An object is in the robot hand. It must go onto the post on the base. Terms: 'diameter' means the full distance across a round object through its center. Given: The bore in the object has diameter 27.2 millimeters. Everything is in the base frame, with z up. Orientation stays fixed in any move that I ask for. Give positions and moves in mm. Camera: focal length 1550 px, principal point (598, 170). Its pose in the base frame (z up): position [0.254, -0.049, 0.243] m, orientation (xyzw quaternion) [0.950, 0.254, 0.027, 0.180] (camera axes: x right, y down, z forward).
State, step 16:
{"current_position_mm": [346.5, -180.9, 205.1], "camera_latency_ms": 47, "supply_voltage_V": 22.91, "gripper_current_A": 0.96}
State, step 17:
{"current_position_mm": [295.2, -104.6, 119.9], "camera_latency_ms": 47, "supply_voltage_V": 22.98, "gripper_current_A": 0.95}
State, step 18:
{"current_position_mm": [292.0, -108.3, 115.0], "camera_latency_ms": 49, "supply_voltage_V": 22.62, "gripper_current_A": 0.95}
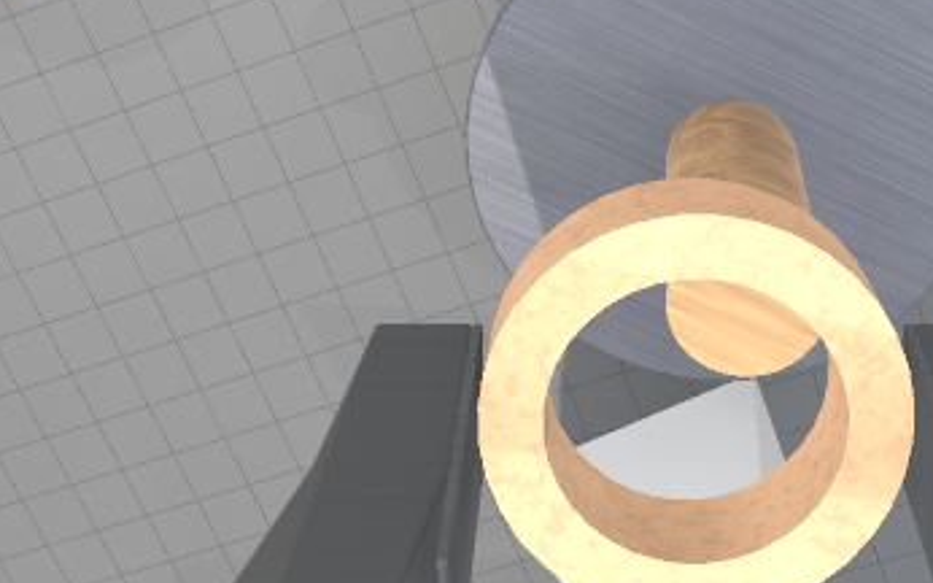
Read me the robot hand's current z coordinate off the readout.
115.0

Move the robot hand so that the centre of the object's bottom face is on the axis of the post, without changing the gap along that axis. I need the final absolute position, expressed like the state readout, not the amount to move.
[304.3, -113.8, 115.0]

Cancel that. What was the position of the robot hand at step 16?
[346.5, -180.9, 205.1]

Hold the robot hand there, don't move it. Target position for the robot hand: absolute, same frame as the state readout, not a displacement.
[292.0, -108.3, 115.0]

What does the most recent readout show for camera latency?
49 ms
